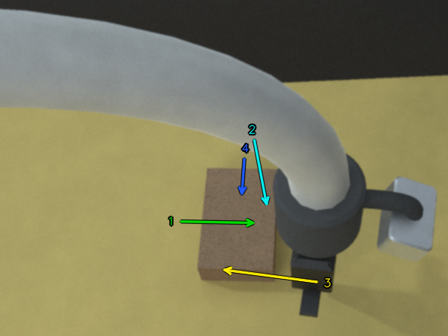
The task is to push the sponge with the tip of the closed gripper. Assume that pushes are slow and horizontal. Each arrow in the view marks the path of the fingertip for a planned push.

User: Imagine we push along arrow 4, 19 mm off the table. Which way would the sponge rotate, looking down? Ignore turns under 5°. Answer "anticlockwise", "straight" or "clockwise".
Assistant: straight
